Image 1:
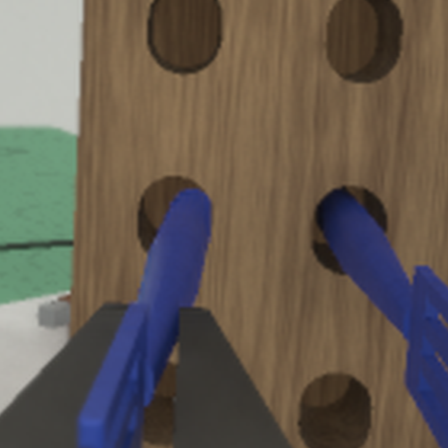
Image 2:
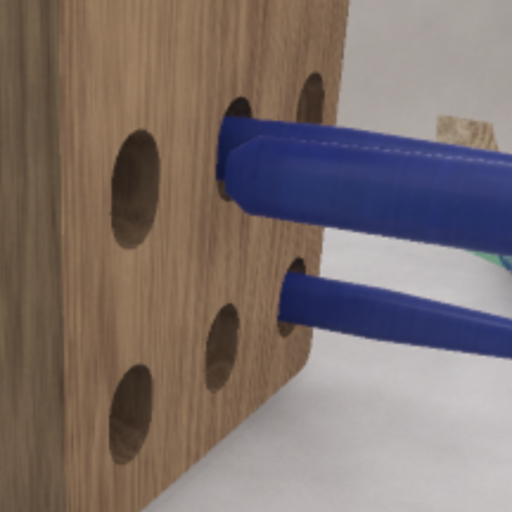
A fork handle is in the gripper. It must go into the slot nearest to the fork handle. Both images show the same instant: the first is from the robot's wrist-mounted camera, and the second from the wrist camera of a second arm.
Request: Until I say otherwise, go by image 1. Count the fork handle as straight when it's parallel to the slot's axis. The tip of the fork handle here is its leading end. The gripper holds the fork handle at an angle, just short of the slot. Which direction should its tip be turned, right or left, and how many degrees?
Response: Left, 3 degrees
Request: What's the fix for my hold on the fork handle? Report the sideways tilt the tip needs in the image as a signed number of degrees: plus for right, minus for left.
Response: -3°
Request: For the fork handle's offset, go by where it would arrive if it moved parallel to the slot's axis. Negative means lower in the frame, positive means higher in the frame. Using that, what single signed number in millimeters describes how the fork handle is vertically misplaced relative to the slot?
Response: +3.9 mm
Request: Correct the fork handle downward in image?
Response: Yes
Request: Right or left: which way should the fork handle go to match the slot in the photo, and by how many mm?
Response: Left, 4.0 mm
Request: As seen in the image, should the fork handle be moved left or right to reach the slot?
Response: Left
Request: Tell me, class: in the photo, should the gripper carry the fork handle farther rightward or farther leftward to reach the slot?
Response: It should carry it farther leftward.
